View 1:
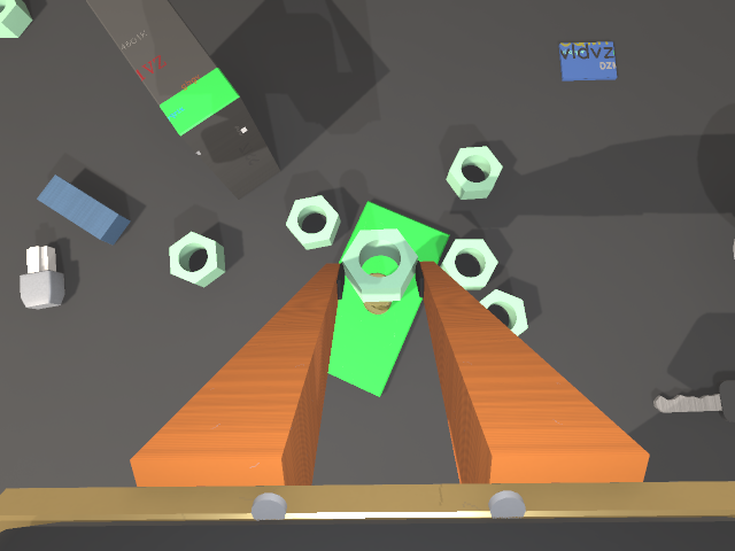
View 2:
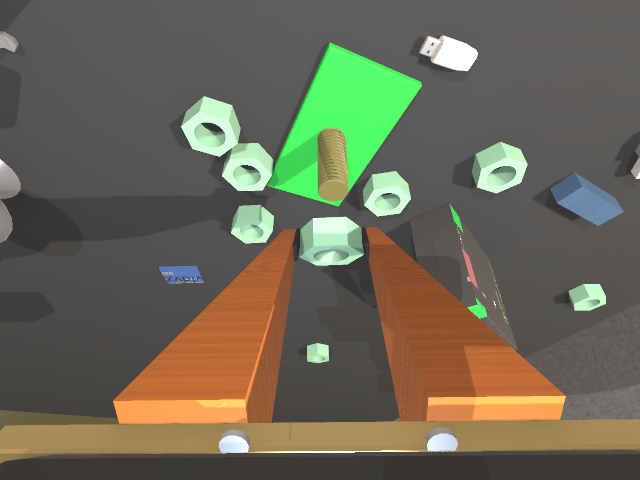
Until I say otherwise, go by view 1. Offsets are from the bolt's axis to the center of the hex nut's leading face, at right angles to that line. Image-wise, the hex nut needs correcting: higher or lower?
Lower
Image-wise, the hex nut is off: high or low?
High
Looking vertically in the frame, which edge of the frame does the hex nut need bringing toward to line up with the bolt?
The bottom edge
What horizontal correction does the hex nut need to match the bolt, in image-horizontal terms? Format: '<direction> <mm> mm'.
left 1.8 mm
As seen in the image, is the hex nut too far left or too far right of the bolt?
Too far right
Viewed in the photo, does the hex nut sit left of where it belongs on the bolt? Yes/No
No
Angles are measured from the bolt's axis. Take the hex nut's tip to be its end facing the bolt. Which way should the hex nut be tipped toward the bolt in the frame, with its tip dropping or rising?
rising
